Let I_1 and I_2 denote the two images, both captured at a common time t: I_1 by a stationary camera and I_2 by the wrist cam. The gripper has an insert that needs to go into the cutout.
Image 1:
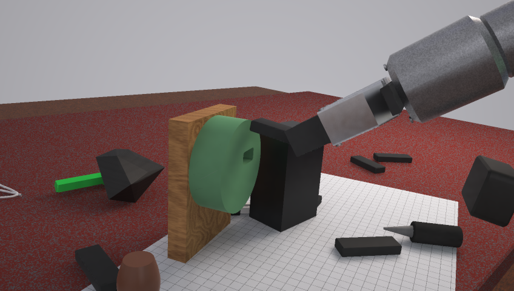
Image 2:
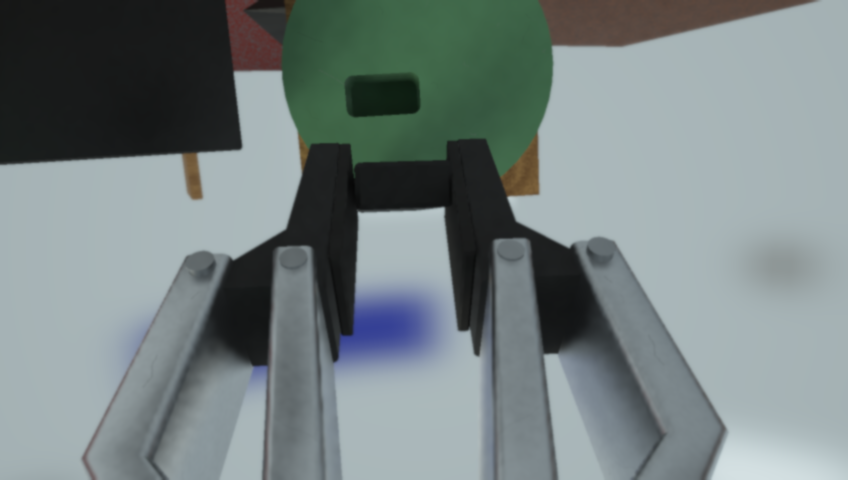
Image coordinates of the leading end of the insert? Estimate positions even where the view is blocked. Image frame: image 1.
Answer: [255, 123]
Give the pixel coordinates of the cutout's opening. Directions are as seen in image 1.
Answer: [248, 156]
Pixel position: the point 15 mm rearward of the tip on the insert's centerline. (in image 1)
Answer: [270, 128]
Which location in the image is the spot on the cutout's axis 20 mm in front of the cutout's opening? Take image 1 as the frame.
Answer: [269, 160]
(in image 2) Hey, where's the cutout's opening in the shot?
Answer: [382, 94]
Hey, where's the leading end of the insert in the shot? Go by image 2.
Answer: [389, 196]
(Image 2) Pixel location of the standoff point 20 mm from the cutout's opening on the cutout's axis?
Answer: [380, 88]
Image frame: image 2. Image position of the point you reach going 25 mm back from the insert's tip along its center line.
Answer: [394, 192]
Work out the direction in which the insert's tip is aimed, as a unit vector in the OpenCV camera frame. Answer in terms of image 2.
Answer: [-0.10, -0.05, 0.99]
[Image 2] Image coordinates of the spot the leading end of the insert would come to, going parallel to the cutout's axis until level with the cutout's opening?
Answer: [389, 194]
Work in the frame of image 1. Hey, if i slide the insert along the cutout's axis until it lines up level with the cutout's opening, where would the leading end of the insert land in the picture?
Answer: [250, 123]
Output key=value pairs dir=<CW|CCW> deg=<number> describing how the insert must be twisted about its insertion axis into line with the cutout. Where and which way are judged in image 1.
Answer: dir=CCW deg=2
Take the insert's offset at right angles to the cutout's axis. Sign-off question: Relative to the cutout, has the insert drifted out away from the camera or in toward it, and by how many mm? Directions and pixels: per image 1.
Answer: In toward the camera, 8 mm
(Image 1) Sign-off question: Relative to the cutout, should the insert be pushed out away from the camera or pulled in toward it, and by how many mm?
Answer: Out away from the camera, 8 mm
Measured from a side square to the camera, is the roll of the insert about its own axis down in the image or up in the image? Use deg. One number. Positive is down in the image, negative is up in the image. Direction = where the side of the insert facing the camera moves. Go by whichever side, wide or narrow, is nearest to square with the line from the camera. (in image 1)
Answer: +16
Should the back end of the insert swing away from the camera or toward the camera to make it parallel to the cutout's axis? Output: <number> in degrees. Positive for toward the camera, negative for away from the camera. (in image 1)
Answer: -2
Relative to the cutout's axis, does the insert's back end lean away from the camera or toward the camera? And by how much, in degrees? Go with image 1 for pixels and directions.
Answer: toward, 2°
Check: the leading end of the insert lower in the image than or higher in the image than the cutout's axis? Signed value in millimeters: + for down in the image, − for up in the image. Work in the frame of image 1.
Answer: -29
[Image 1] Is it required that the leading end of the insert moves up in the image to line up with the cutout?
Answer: no
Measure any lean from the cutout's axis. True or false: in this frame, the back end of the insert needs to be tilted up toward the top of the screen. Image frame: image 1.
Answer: True
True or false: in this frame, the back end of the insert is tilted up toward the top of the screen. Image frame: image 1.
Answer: False
